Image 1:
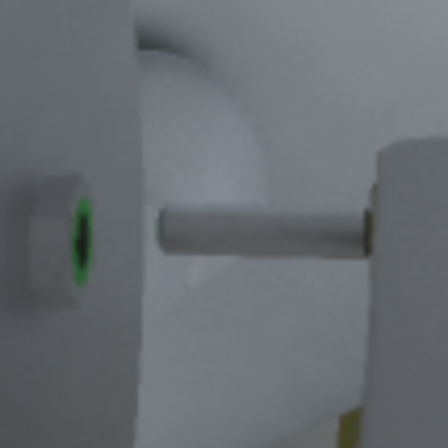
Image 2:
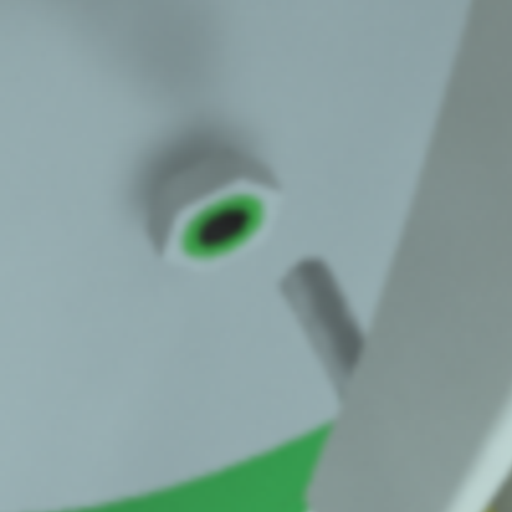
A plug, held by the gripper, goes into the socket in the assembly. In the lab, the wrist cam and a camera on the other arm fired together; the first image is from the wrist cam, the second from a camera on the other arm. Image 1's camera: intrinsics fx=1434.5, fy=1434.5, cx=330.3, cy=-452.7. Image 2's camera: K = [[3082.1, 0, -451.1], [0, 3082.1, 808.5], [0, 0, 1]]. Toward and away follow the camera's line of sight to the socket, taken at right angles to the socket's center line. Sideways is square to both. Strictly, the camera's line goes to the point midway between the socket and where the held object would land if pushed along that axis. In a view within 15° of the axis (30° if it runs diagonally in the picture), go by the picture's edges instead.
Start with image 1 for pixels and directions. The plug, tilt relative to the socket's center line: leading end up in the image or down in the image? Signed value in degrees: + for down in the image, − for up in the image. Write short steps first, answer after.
Leading end at [160, 227]
10 mm back along its center line: [277, 230]
If it were straight, that would be at [277, 223]
The difference has a component of 7.5 px down in the image
At about 13.17 px/mm, that's 7.5 / 13.17 = 0.6 mm
Its back end leans asin(0.6 / 10) = 3° that way, so its leading end points up in the image
Final answer: -3

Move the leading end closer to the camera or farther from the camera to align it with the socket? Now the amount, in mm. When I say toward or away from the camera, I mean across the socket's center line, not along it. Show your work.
Image 1: leading end at [160, 227], socket at [82, 241]
Image 2: leading end at [301, 271], socket at [222, 226]
Let g be the gap along the axis, d the offset away from image 1's camera, and s the offset downward in image 1
s ≈ -0.8 mm
In image 1 it looks 6.5 mm out along the axis: 0.97 g + 0.25 d = 6.5
In image 2 it looks 3.5 mm across the axis (right is positive): -0.96 d - 0.27 s = 3.5
Solving: g = 7.6 mm, d = -3.4 mm
Final answer: Farther, 3.4 mm
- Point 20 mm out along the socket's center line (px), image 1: [311, 232]
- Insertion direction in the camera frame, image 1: [-0.99, 0.07, 0.07]
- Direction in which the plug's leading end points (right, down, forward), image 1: [-1.00, 0.02, 0.09]
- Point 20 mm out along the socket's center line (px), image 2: [327, 413]
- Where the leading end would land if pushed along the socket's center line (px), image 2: [261, 203]
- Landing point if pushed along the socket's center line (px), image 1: [72, 231]
